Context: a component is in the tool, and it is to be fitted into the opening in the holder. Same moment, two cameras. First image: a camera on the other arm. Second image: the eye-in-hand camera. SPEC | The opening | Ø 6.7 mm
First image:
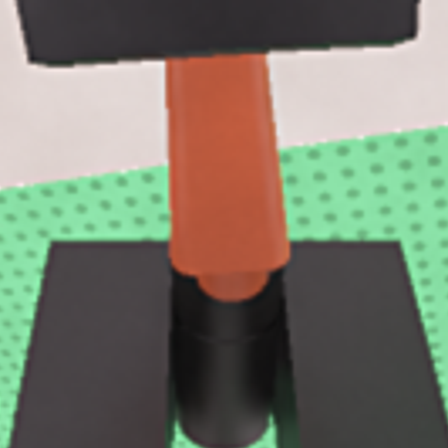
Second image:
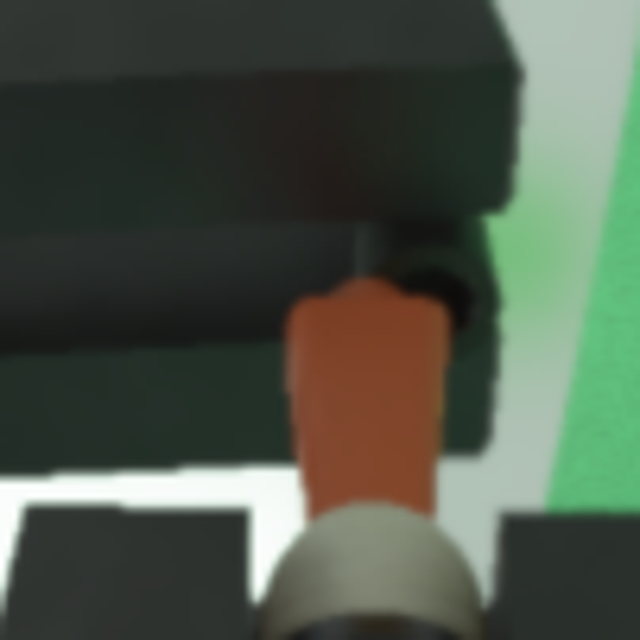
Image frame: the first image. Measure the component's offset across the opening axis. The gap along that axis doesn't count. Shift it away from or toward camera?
Away
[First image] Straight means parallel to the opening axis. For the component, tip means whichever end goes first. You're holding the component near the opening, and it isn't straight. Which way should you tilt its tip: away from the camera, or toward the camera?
toward
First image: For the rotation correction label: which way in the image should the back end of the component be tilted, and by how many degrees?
Right, 4.2°
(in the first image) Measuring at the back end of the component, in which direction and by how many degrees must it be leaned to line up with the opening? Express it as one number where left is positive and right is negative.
-4.2°
